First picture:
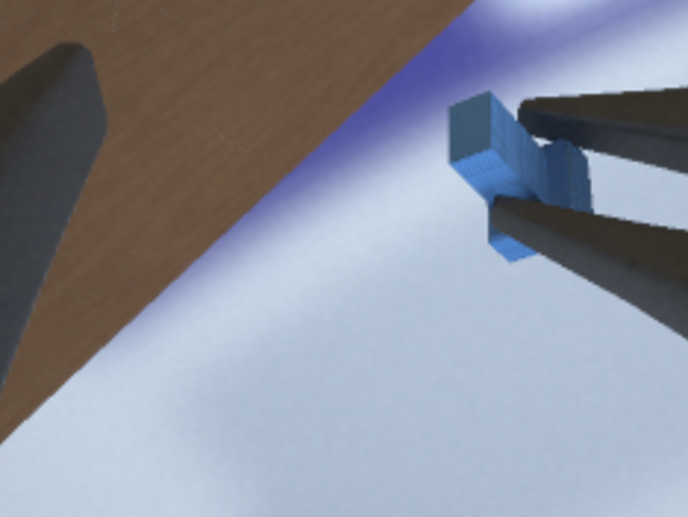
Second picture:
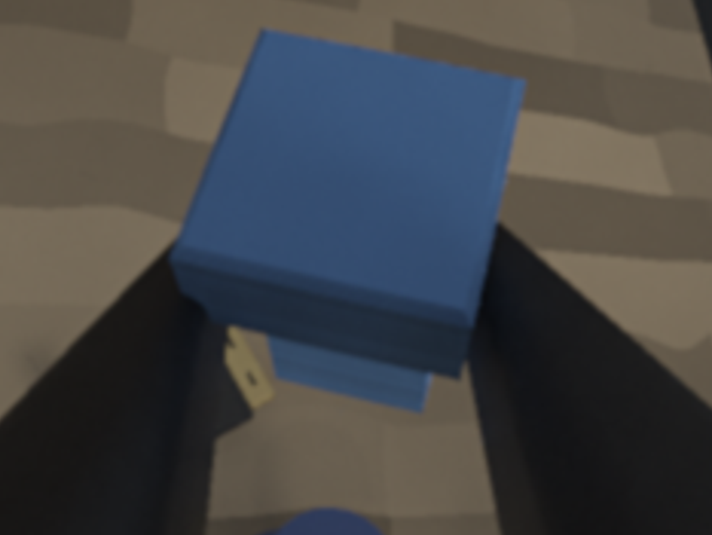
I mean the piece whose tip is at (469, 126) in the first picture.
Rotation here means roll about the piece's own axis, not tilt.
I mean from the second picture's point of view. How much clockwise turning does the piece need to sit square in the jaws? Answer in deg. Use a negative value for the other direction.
-17
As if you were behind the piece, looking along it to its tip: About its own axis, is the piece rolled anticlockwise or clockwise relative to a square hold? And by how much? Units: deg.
17° clockwise
